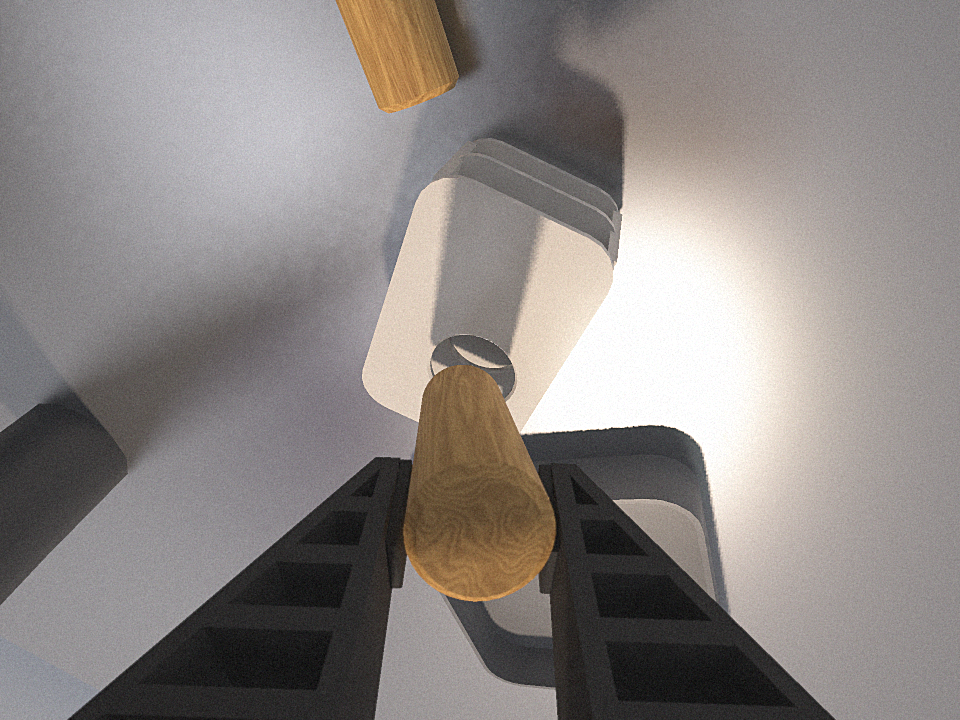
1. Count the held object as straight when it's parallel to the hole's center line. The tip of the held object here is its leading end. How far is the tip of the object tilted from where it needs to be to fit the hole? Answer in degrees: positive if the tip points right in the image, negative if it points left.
-7.4°
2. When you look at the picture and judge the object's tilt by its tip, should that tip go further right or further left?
The tip should go further right.
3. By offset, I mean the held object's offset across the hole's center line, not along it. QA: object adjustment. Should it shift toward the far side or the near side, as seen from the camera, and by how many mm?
Near side, 2.5 mm
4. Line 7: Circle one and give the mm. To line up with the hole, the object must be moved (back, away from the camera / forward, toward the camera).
Forward, toward the camera, 2.5 mm
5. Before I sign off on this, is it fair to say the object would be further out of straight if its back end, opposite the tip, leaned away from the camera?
No
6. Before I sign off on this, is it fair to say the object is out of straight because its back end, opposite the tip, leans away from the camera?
No
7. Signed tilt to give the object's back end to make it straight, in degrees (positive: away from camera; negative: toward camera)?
+30.4°
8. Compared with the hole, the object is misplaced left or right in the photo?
Right
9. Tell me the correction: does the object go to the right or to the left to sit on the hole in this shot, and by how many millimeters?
To the left, 0.9 millimeters
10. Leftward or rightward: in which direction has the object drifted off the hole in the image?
Rightward
